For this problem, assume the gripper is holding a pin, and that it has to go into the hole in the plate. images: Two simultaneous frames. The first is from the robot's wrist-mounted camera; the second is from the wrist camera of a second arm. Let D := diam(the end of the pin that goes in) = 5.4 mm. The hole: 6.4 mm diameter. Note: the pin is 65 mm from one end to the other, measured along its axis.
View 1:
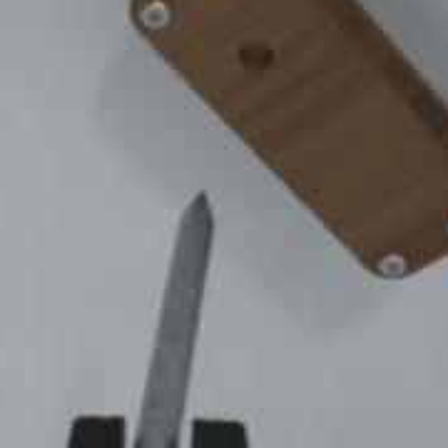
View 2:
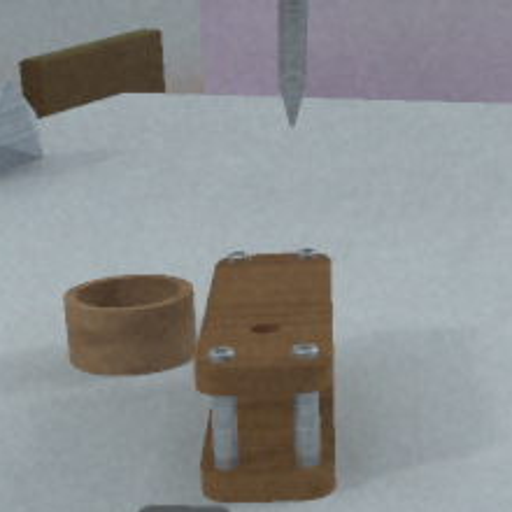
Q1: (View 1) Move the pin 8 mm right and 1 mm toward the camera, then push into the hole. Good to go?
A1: Not yet. Tilt the pin's tail end 4 deg right, pivoting on its leading end. Then make that move, and guide it straight in.
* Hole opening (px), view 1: (255, 55)
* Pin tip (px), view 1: (202, 192)
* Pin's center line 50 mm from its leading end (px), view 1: (158, 435)
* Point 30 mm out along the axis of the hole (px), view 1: (254, 149)
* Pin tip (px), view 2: (292, 126)
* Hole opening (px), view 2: (265, 328)
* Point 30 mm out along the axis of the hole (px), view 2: (259, 178)
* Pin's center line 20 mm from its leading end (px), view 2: (293, 13)
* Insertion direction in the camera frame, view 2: [0.07, 0.88, 0.47]
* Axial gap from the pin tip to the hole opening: 40 mm
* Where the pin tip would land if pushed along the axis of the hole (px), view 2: (298, 333)
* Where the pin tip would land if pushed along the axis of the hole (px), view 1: (212, 61)
